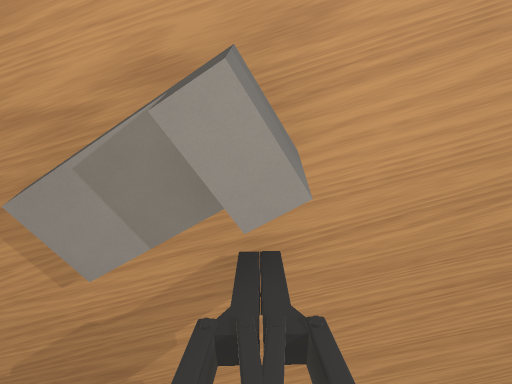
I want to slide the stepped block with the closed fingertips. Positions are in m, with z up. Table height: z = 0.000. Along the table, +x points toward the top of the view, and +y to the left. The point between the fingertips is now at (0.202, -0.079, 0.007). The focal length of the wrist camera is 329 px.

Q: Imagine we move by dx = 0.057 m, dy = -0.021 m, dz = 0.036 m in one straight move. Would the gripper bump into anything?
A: Yes.
